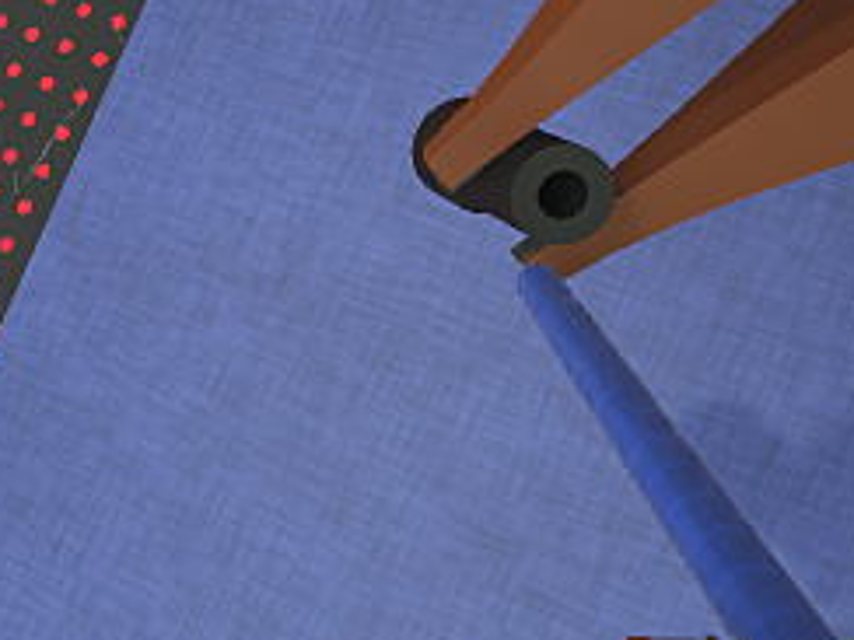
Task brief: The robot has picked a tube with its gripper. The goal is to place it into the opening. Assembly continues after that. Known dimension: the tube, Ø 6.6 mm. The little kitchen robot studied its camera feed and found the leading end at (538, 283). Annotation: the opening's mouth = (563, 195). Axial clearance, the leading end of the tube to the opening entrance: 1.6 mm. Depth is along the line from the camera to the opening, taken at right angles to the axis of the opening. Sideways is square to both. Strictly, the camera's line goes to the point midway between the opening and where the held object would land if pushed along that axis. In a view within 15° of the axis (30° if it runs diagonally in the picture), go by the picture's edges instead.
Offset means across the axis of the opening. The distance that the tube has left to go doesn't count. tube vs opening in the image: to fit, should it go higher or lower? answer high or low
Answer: high
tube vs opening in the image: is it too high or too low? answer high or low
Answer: low
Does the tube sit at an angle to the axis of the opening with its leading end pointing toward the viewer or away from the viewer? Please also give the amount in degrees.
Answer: 12° away
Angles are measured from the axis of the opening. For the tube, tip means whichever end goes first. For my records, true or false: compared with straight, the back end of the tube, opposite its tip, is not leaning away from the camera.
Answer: True
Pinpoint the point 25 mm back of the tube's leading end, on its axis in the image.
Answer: (563, 320)
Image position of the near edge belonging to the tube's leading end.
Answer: (518, 272)
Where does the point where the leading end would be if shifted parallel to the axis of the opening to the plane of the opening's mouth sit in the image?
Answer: (534, 281)
